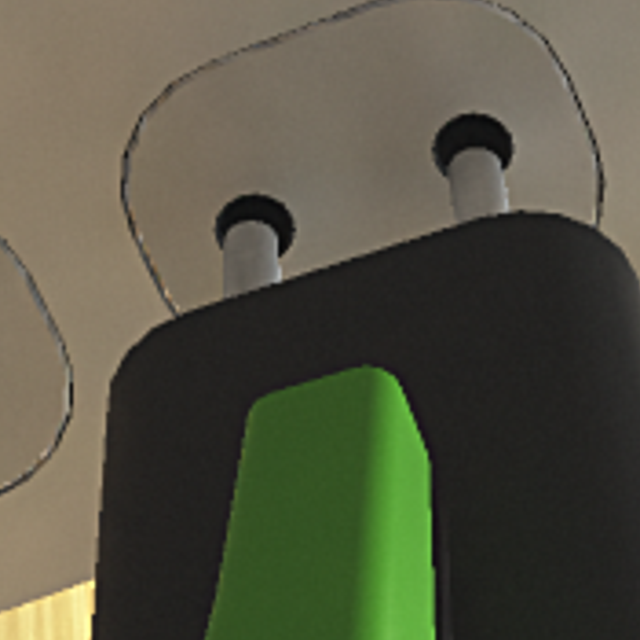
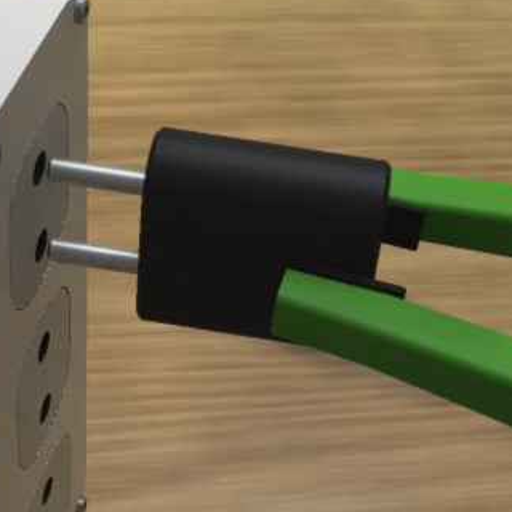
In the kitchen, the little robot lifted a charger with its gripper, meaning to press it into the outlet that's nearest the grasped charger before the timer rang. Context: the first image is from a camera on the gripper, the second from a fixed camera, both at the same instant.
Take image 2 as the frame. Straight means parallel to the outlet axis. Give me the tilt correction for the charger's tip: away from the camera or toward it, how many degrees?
Away from the camera, 5°
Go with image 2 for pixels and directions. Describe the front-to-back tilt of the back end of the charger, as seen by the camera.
Leaning away from the camera
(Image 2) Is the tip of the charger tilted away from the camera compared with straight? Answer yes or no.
no
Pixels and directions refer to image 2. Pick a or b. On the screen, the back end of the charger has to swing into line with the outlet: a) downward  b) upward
a
